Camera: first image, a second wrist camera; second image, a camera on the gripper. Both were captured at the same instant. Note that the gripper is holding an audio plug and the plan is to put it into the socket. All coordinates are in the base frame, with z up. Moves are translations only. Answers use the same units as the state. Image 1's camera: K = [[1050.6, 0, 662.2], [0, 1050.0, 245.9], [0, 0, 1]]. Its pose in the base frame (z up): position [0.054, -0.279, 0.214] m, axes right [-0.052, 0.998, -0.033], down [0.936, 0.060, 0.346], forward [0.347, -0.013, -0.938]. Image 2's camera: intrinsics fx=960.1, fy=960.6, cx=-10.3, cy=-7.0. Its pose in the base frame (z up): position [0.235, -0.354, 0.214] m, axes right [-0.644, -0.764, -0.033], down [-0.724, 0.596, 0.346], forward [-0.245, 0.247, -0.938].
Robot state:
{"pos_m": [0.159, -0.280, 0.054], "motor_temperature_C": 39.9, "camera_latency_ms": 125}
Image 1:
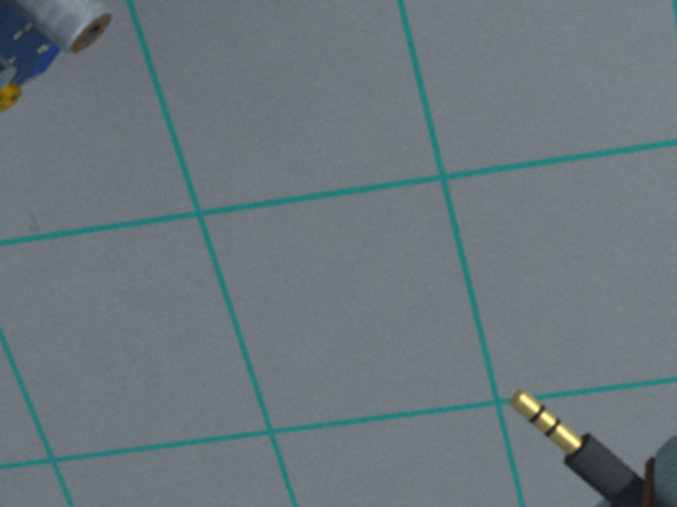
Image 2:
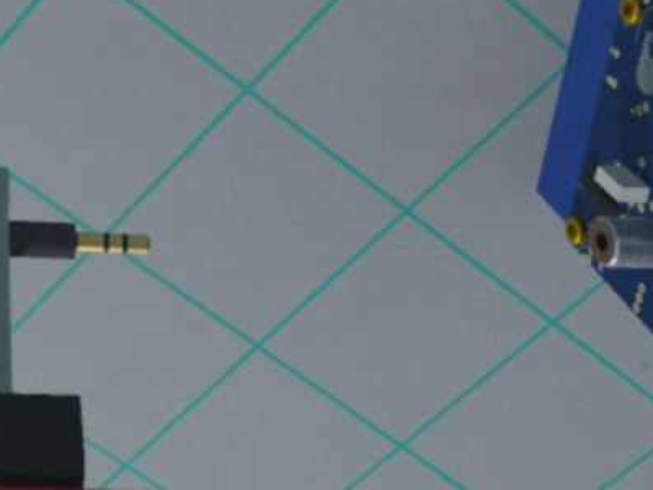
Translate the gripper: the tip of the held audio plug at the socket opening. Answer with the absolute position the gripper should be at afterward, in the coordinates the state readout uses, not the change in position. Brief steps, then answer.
Now at [0.159, -0.280, 0.054]
Move by [-0.055, -0.065, -0.004]
x: 0.159 - 0.055 = 0.104
y: -0.280 - 0.065 = -0.345
z: 0.054 - 0.004 = 0.050
So: [0.104, -0.345, 0.050]
